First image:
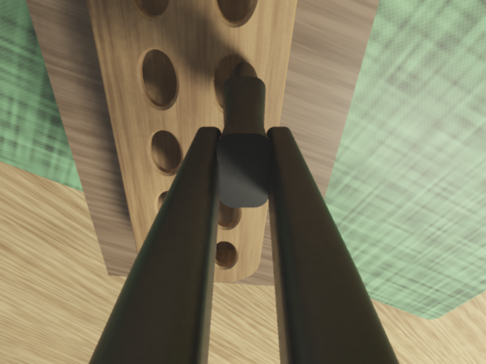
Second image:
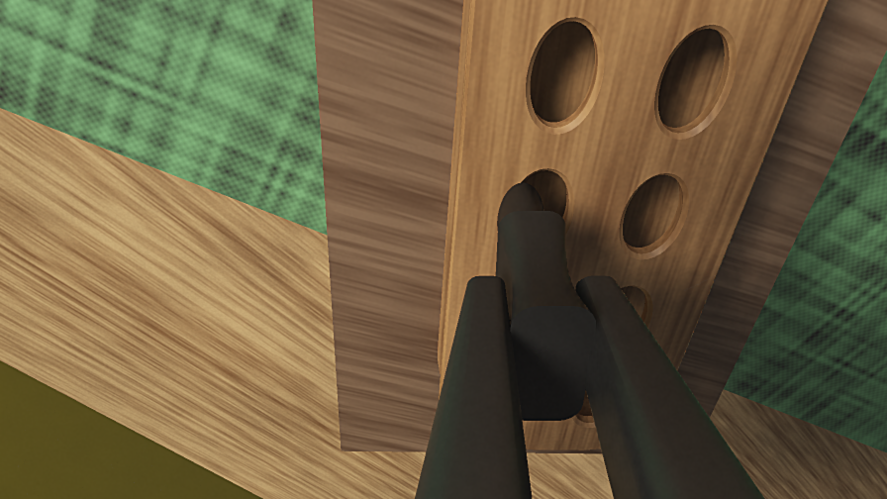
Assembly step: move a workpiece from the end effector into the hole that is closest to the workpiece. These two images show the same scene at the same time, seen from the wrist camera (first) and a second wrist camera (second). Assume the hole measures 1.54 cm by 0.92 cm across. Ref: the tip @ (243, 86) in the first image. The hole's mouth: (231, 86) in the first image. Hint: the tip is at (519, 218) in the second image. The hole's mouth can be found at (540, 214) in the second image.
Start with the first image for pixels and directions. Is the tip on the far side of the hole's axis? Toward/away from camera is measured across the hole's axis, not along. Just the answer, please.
no

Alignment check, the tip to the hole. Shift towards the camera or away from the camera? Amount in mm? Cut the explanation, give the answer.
away, 1 mm
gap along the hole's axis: 1 mm

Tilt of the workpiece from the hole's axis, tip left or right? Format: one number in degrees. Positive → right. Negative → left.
-2
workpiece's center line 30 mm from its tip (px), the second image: (544, 347)
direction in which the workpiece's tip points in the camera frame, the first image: [0.00, -0.67, 0.74]
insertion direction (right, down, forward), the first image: [0.03, -0.62, 0.79]

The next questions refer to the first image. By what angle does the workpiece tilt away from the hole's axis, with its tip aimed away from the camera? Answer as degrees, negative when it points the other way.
-3

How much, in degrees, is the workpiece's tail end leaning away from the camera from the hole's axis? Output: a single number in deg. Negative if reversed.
3
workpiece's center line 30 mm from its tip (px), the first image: (243, 162)

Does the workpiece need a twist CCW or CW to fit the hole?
It needs a 3° twist CW.

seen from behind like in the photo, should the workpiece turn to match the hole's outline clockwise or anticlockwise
clockwise

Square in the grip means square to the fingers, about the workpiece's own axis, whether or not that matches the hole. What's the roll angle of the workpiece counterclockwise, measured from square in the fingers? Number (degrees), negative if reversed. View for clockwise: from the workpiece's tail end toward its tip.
0
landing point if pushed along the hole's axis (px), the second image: (519, 216)
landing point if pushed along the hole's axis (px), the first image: (244, 85)
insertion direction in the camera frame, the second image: [-0.03, -0.59, 0.81]
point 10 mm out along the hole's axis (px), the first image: (228, 103)
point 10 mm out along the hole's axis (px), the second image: (550, 252)
